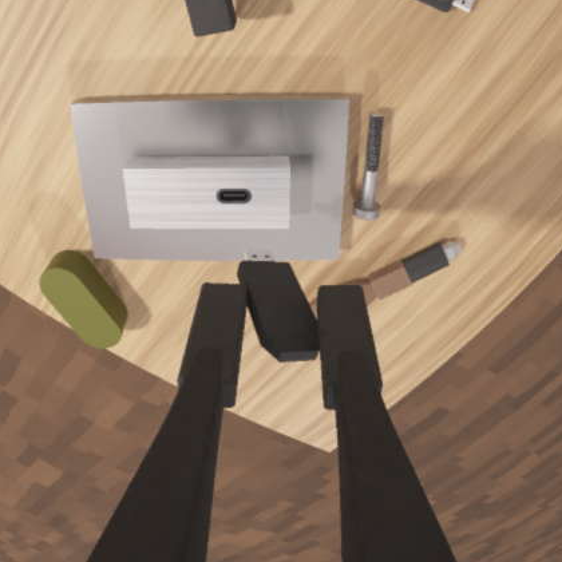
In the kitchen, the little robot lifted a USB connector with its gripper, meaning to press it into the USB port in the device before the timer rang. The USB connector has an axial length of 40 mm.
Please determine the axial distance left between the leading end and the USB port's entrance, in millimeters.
16.3
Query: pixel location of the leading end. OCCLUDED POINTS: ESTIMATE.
[257, 252]
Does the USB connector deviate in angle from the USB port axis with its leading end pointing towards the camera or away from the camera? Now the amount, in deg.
5° towards
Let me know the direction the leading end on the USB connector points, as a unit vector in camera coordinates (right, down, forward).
[-0.25, -0.46, 0.85]
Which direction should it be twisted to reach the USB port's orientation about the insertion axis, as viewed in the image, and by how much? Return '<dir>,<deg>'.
counterclockwise,13
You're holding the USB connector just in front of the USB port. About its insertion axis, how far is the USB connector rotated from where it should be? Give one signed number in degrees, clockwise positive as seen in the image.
+13°
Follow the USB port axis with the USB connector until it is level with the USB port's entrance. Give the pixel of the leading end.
[257, 224]
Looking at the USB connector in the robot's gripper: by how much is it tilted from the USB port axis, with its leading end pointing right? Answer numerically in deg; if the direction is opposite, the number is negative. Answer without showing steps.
-14
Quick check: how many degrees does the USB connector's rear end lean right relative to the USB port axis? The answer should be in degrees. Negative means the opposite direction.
14
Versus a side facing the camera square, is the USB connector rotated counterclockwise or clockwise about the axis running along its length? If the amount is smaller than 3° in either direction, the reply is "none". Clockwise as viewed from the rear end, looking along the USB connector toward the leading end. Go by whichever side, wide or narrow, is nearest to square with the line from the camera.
clockwise
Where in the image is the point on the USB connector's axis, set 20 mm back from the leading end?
[275, 299]
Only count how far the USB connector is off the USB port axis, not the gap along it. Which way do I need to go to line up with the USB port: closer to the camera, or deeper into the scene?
Closer to the camera.
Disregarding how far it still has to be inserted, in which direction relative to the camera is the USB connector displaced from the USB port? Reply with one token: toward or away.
away
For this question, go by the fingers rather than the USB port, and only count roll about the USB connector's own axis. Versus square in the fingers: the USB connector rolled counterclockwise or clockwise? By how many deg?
14° clockwise
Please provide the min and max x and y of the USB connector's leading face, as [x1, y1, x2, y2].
[242, 248, 270, 256]
